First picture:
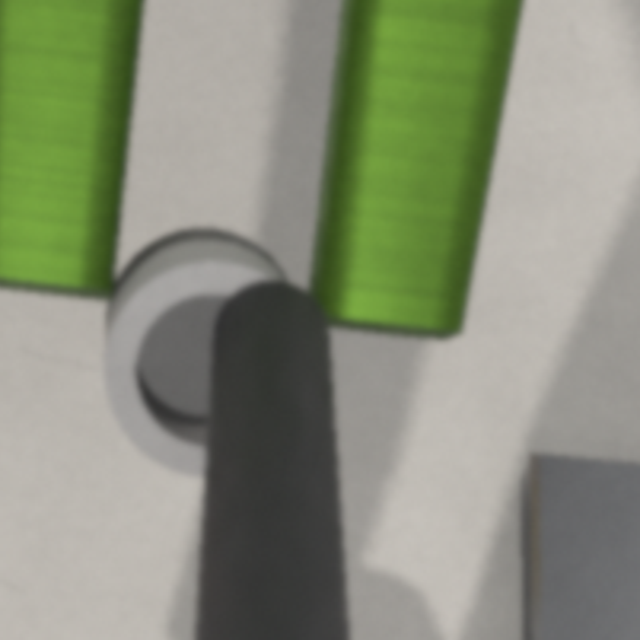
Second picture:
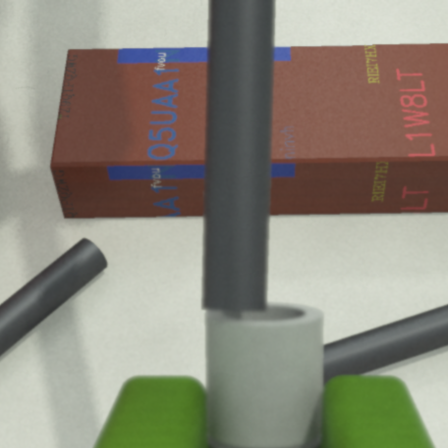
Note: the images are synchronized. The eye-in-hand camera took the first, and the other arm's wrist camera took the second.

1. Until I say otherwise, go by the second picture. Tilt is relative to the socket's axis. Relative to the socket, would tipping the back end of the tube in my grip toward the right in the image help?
No
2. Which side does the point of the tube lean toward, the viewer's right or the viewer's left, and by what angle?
The viewer's left, 2°
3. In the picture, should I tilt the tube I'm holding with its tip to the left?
No
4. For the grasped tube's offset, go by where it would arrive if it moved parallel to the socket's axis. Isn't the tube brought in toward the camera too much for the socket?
Yes
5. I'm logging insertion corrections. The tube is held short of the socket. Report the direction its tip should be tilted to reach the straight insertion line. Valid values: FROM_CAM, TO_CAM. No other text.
FROM_CAM
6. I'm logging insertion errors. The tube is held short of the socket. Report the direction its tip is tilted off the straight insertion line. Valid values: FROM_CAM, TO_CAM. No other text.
TO_CAM
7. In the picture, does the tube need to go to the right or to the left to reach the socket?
It needs to go to the right.
